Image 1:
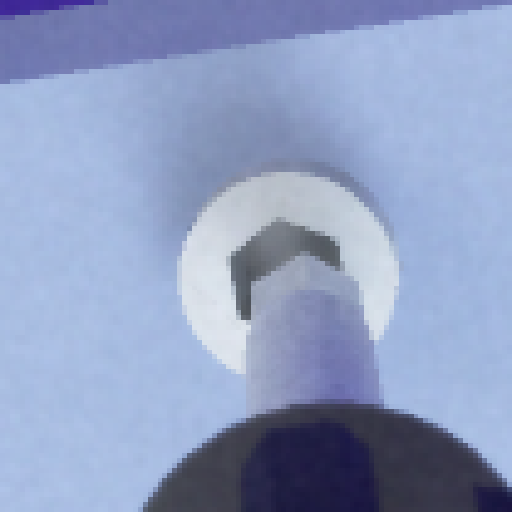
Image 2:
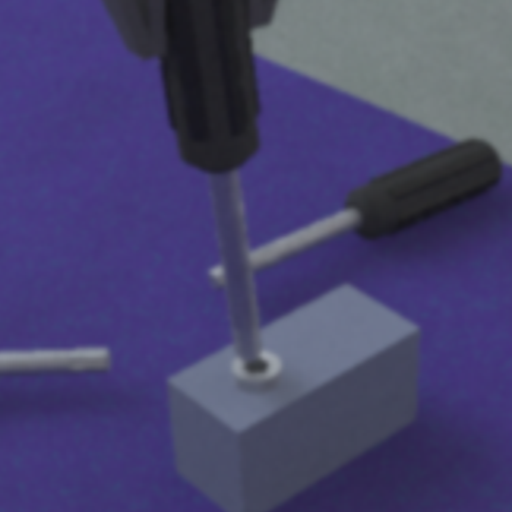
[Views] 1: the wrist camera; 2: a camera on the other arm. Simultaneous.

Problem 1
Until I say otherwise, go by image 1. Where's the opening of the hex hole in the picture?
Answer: [288, 279]
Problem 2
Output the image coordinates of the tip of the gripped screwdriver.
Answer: [305, 311]
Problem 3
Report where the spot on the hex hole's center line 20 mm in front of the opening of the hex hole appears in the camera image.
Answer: [261, 364]
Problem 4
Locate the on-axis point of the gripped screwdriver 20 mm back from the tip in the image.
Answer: [313, 399]
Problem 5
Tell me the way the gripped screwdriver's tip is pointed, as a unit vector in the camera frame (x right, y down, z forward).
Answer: [-0.08, -0.17, 0.98]
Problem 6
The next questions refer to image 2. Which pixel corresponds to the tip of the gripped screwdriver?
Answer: [249, 355]
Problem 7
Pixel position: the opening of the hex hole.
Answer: [256, 365]
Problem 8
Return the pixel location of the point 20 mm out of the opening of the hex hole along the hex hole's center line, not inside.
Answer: [252, 295]
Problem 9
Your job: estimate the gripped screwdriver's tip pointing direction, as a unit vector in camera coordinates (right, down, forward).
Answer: [0.11, 0.71, 0.70]
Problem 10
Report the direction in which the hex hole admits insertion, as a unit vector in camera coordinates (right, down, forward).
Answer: [0.04, 0.74, 0.67]
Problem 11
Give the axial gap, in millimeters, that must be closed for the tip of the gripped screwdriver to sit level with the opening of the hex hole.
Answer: 3 mm
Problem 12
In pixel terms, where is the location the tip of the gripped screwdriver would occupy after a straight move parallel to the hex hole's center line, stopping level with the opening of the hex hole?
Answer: [249, 365]
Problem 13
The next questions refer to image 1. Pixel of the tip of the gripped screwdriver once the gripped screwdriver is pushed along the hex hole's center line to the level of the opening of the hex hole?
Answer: [309, 299]
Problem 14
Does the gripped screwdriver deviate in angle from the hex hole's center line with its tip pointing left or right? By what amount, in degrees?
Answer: 4° left
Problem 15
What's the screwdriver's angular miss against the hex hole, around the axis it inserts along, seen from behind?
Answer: 9 degrees clockwise
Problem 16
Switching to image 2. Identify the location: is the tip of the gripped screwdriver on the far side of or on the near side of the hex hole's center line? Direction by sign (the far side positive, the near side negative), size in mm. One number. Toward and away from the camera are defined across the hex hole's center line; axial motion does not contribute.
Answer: 0
